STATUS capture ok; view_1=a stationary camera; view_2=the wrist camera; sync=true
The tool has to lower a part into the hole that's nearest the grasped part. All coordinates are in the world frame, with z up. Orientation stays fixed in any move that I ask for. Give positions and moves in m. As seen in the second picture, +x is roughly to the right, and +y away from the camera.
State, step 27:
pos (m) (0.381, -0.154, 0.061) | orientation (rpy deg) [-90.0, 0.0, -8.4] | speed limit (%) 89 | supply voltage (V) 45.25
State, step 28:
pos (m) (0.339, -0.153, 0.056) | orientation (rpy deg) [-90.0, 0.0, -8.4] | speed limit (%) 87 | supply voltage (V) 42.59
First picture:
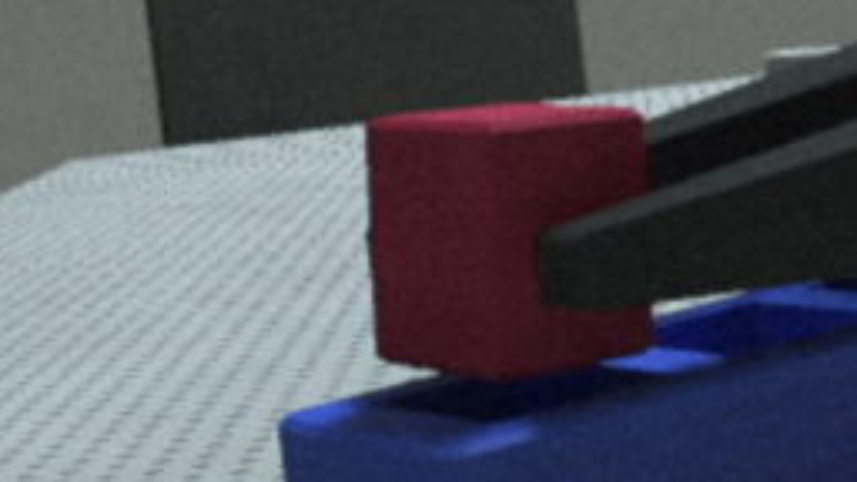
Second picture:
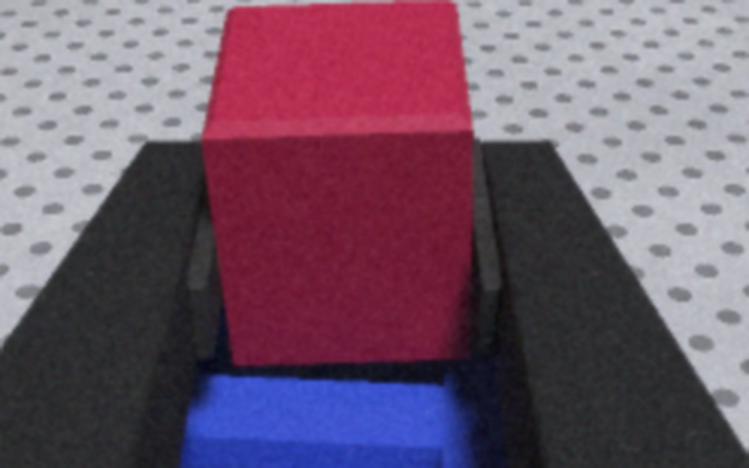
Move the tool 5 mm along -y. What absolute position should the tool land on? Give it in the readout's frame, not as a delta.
(0.339, -0.158, 0.056)
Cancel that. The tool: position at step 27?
(0.381, -0.154, 0.061)
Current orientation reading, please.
[-90.0, 0.0, -8.4]
